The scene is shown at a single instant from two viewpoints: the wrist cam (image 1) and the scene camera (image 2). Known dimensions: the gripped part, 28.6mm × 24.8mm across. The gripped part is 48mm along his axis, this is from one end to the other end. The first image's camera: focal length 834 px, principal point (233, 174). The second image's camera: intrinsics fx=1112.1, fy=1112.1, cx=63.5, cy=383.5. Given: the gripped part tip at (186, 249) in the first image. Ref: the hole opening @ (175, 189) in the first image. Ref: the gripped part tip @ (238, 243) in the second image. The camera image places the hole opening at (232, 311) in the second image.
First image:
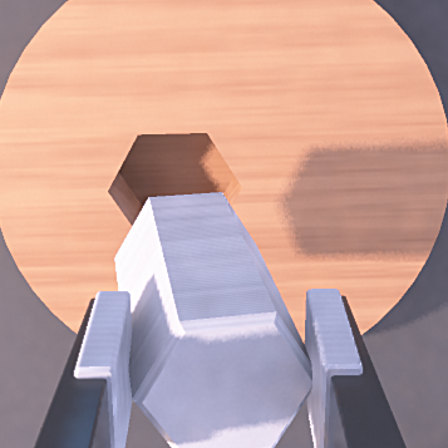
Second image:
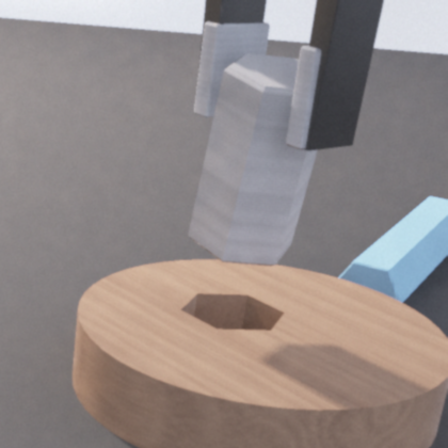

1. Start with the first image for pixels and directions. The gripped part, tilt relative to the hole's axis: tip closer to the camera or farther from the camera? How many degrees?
1.3° closer
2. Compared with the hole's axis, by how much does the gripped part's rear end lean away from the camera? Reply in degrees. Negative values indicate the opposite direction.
+1.3
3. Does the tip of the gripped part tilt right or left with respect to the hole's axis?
left
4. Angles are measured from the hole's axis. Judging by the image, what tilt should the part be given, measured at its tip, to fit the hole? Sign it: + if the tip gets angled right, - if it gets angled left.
9.8°
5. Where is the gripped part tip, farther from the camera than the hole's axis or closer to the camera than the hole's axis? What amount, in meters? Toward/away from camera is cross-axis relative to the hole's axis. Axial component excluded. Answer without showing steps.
0.0043 m farther
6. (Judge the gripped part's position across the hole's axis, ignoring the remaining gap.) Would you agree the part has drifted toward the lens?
No
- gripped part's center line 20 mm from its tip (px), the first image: (201, 299)
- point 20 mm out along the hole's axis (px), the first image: (170, 224)
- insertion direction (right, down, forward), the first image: [-0.02, -0.33, 0.94]
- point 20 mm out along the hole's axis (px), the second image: (242, 244)
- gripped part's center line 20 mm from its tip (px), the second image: (255, 175)
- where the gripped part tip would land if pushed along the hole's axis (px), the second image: (228, 317)
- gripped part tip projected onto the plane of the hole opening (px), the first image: (189, 209)
